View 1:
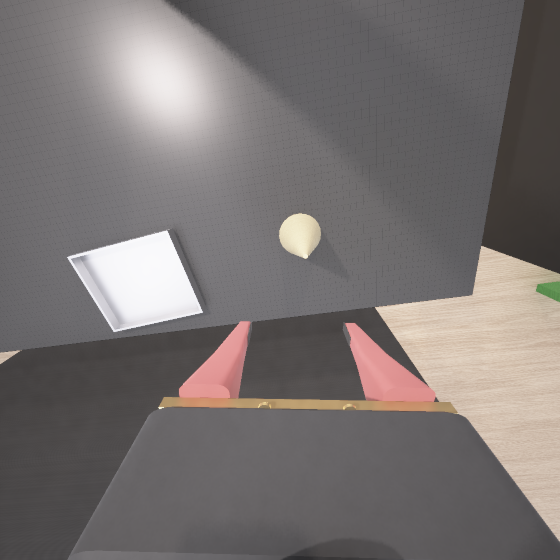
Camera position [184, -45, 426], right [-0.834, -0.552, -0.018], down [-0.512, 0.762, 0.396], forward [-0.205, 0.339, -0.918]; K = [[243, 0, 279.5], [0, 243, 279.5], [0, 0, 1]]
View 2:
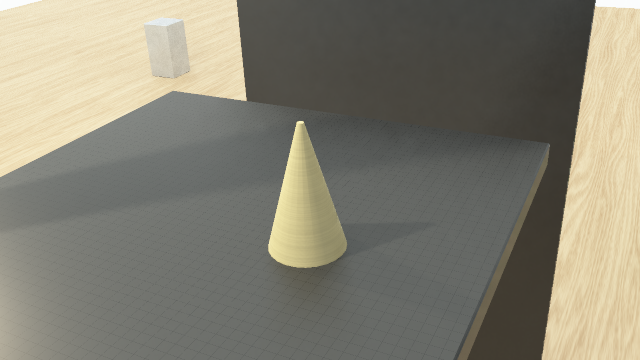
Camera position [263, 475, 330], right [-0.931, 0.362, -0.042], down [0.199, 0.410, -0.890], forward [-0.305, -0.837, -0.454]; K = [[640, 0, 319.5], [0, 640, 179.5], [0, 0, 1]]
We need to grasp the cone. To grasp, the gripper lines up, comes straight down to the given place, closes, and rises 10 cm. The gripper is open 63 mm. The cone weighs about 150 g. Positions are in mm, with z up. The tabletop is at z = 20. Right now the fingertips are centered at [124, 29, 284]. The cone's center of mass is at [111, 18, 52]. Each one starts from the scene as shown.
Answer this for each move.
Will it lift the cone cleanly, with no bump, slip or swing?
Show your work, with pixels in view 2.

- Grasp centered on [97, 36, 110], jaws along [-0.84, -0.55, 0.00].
Open fingertips: [302, 172] and [346, 144]
Their height above the table: 90 mm
Way in: clear.
Between the pads: nothing. They close 9 mm to the side of it.
Answer: No.

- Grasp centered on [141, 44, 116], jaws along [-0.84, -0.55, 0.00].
Open fingertips: [249, 181] and [300, 151]
Their height above the table: 96 mm
Way in: a finger hits the cone at [301, 124].
Answer: No.
